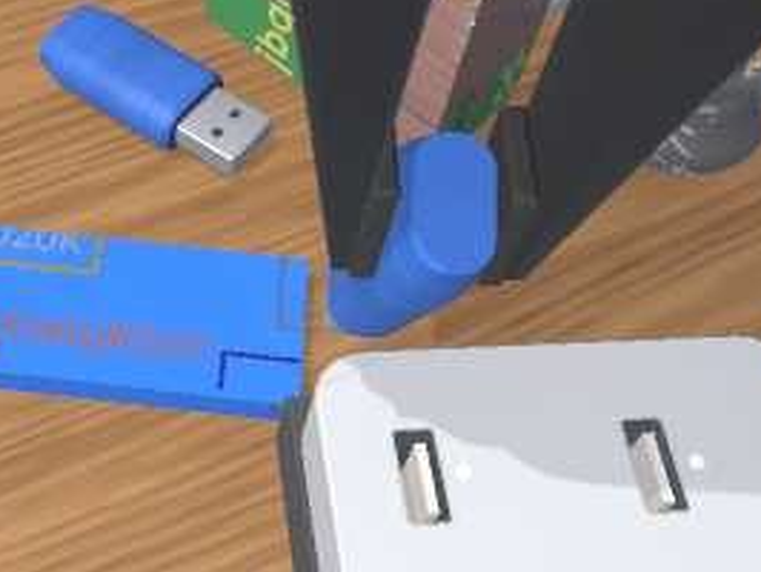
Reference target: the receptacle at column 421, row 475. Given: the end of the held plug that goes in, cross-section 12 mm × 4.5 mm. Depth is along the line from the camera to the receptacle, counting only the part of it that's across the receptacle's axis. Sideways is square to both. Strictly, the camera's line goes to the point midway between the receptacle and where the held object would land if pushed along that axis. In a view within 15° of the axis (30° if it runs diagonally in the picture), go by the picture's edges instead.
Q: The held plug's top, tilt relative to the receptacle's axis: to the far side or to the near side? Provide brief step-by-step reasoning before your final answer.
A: Leading end at [342, 288]
30 mm back along its center line: [415, 232]
If it were straight, that would be at [385, 139]
The difference has a component of 65.5 px to the near side
At about 7.34 px/mm, that's 65.5 / 7.34 = 8.9 mm
Its top leans asin(8.9 / 30) = 17° that way, so its leading end points to the far side
Answer: near side

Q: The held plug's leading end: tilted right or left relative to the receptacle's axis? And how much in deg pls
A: left, 13 degrees

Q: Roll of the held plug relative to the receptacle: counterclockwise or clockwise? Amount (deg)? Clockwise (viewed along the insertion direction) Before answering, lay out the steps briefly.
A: Across its leading end, its midline runs from [340, 334] to [344, 242]
Matched to the receptacle, that would run from [345, 334] to [338, 242]
So it's rolled about 7° clockwise
Answer: clockwise, 7 degrees

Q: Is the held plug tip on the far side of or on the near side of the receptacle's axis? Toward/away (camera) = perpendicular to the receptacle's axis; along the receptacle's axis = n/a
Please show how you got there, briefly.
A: Leading end at [342, 288], receptacle at [421, 475]
Gap along the axis ≈ 9.7 mm
Pushed straight in, it lands at [331, 326]
Its miss has a component of 105.9 px to the far side
Scale that way ≈ 6.67 px/mm
Offset = 105.9 / 6.67 = 15.9 mm
Answer: far side

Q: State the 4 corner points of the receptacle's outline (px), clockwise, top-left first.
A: [392, 431], [431, 429], [451, 522], [410, 524]

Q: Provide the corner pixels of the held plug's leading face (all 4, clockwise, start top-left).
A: [327, 241], [361, 244], [357, 335], [322, 332]

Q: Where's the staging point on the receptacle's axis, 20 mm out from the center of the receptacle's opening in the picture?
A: [458, 401]

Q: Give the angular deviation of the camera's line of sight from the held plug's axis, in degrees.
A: 19 degrees

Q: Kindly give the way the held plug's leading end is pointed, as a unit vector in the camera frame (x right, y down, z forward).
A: [-0.09, 0.21, 0.97]

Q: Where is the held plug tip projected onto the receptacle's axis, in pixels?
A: [438, 441]
